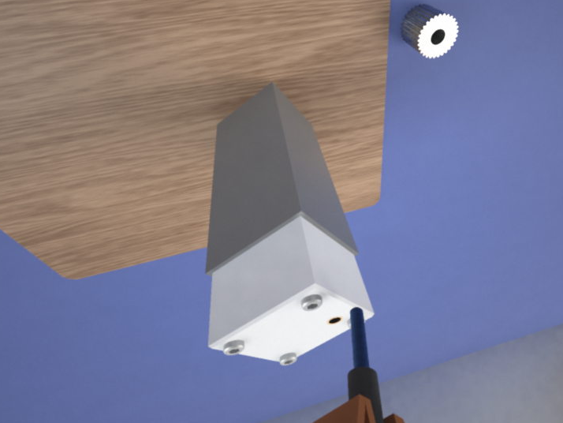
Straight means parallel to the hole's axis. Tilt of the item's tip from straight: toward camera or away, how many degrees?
Away, 17°

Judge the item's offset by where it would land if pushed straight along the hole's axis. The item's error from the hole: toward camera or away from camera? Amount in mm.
Toward camera, 15.1 mm.

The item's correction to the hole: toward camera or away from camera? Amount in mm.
Away from camera, 15.1 mm.

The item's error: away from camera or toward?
Toward the camera.

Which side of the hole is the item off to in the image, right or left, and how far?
Right, 7.4 mm

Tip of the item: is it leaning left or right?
Right.

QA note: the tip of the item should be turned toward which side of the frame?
Left

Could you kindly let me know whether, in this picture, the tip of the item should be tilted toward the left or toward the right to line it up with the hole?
The tip should be tilted toward the left.
